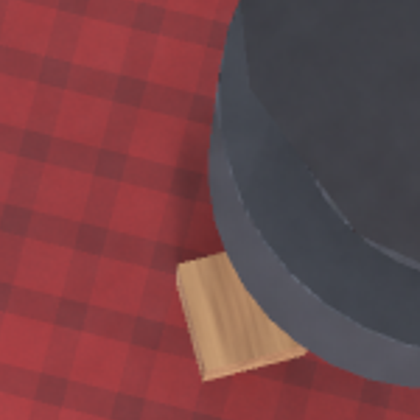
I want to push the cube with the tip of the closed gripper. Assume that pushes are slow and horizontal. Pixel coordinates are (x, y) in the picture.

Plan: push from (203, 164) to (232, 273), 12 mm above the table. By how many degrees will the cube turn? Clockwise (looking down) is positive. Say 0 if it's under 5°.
0
